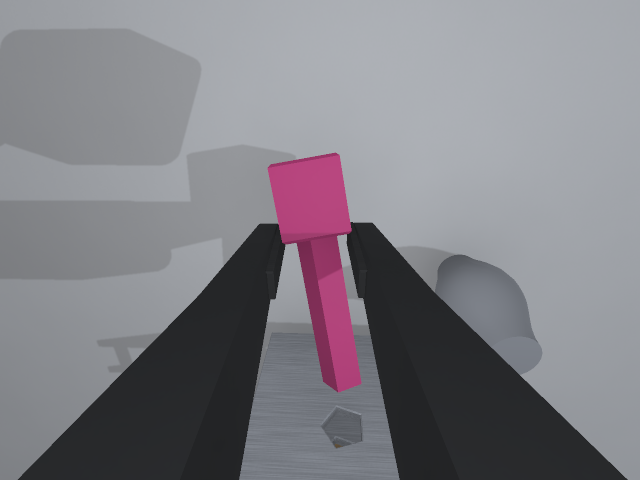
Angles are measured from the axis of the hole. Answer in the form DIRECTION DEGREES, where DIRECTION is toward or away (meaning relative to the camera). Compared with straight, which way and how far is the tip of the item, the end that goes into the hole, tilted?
toward 14

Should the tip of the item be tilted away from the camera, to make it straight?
Yes

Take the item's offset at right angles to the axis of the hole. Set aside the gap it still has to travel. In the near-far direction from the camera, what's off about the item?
It's too far from the camera.

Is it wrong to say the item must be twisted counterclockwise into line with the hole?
Yes

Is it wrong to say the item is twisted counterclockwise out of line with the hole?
No

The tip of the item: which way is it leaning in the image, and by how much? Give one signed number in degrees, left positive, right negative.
-11°

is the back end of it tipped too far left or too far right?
left
